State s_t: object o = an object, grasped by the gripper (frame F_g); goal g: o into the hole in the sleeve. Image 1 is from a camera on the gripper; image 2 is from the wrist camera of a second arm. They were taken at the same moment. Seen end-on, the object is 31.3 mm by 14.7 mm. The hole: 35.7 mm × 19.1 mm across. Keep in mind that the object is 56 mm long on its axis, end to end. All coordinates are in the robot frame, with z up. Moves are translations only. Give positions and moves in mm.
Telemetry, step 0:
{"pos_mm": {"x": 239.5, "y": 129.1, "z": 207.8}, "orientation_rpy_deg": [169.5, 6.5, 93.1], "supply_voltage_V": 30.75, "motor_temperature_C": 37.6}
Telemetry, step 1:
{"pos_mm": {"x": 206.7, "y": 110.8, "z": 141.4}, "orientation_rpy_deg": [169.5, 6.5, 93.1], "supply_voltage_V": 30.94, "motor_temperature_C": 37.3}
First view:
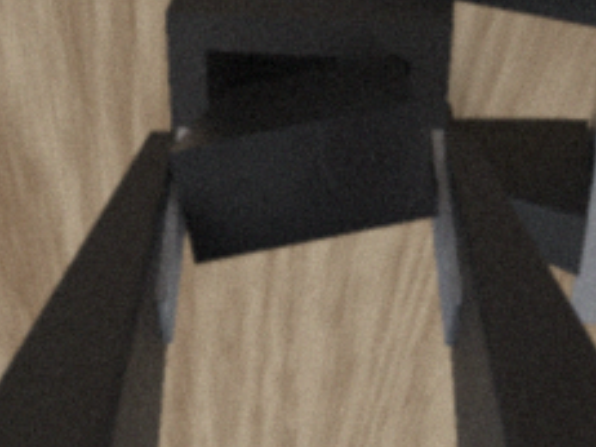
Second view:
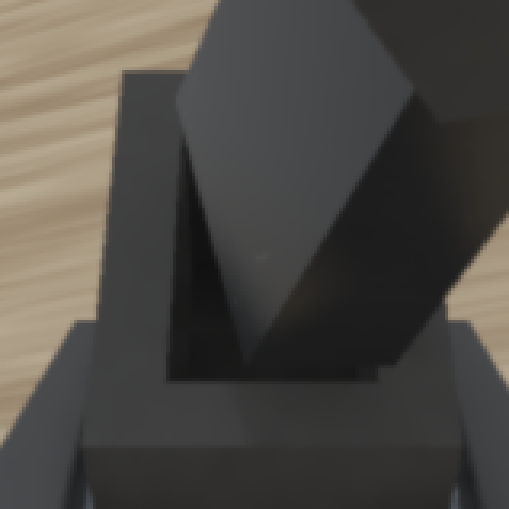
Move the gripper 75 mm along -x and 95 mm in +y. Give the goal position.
{"x": 131.7, "y": 205.8, "z": 141.4}
